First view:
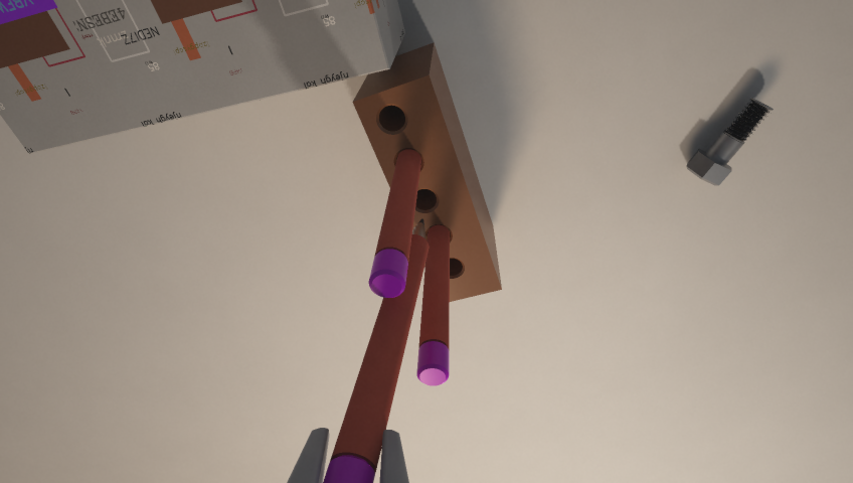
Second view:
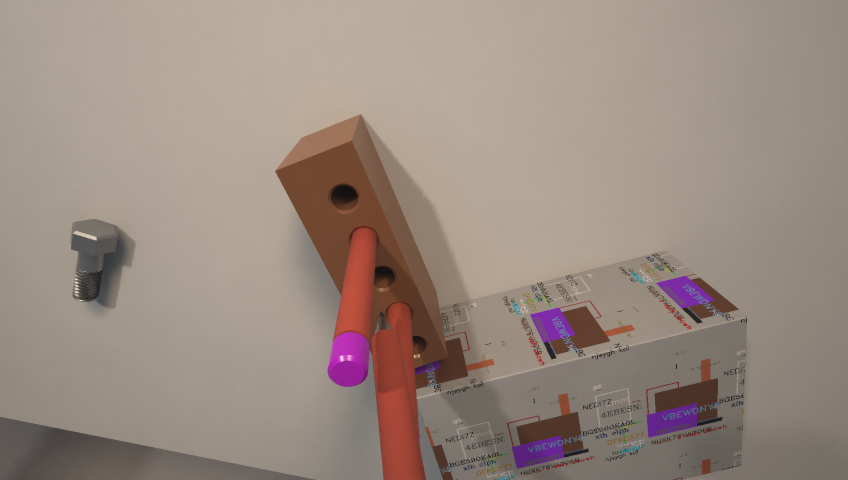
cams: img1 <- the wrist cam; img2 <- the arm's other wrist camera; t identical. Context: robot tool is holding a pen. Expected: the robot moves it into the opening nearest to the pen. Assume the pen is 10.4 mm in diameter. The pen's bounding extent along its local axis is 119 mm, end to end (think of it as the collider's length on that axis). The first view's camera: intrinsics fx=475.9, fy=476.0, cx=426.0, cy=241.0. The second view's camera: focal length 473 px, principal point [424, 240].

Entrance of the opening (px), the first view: [424, 200]
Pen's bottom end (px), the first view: [422, 219]
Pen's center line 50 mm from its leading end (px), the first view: [399, 299]
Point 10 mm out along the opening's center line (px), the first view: [423, 212]
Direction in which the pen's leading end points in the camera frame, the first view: [0.14, -0.55, 0.82]
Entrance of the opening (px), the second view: [382, 278]
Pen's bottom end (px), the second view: [381, 312]
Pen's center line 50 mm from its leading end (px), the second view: [394, 402]
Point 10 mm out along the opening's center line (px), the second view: [382, 290]
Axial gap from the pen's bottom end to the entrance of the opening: 21.9 mm
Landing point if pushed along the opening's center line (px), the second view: [382, 285]
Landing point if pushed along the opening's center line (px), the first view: [424, 194]

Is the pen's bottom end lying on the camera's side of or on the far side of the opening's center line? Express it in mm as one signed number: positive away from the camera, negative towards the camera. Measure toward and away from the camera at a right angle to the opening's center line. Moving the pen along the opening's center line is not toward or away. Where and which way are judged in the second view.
+3.3

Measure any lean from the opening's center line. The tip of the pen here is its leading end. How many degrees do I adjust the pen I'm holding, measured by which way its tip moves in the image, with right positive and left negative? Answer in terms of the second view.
5°

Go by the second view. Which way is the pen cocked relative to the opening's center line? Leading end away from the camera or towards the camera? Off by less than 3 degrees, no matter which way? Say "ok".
ok

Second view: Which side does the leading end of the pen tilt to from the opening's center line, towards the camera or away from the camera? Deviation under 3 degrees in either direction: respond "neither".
neither

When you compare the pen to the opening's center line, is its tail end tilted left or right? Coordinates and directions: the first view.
Left

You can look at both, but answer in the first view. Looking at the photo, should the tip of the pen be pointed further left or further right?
It should be pointed further left.
